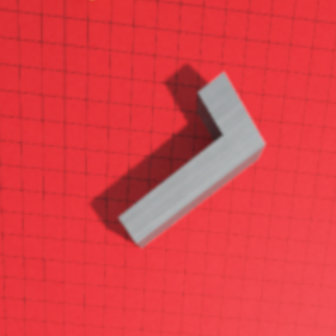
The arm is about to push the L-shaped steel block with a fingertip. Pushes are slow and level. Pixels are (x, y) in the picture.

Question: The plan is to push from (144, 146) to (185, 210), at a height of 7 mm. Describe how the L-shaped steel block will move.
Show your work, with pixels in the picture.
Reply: In the picture, it goes mostly down.
The center of mass is at (197, 172).
The push's line passes left of the center of mass.
Pushing down, left of the center of mass, turns it counterclockwise.
Answer: It slides, and turns counterclockwise by about 35° (seen from above).
